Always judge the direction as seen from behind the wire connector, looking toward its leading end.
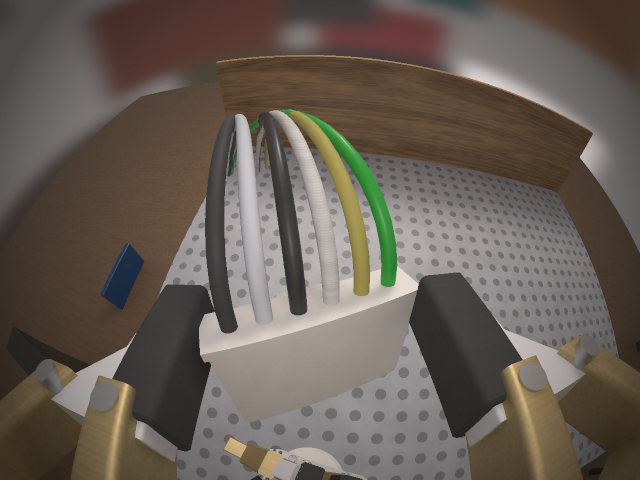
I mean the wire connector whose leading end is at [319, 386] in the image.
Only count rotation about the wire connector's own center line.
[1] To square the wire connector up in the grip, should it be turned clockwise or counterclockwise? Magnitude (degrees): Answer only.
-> Clockwise, 20 degrees
